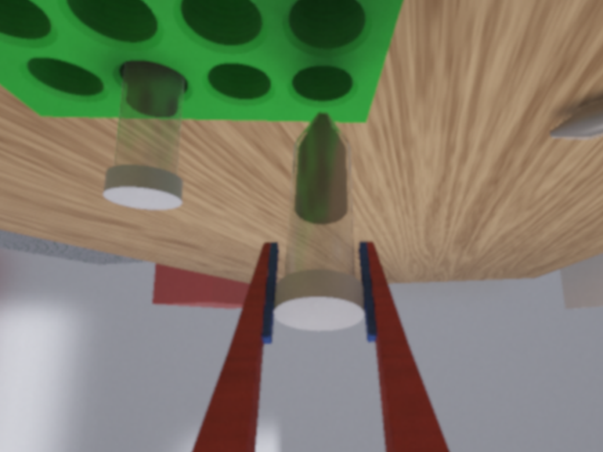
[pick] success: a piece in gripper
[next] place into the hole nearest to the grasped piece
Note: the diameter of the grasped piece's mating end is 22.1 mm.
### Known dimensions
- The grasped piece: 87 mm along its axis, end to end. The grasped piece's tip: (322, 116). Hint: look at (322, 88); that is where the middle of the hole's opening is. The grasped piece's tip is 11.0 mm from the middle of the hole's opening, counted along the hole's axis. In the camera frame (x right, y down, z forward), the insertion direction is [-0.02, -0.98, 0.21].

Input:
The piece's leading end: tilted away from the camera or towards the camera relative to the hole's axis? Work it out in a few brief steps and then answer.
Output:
If it were straight, the piece would be seen about 60° from end-on
It's seen about 40° from end-on
Its rear end leans 60 - 40 = 20° towards the camera, so its leading end points away from the camera
So: Away
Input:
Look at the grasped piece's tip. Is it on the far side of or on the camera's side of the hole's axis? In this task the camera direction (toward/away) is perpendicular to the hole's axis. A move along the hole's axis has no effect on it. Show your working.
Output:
Leading end at (322, 116), hole at (322, 88)
Gap along the axis ≈ 11.0 mm
Pushed straight in, it lands at (322, 92)
Its miss has a component of 4.3 px away from the camera
Scale that way ≈ 1.41 px/mm
Offset = 4.3 / 1.41 = 3.0 mm
So: Far side
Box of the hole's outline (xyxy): [292, 68, 353, 105]
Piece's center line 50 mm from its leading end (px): (321, 213)
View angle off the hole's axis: 56°
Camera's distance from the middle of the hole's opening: 17.1 cm
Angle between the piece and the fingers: 8°
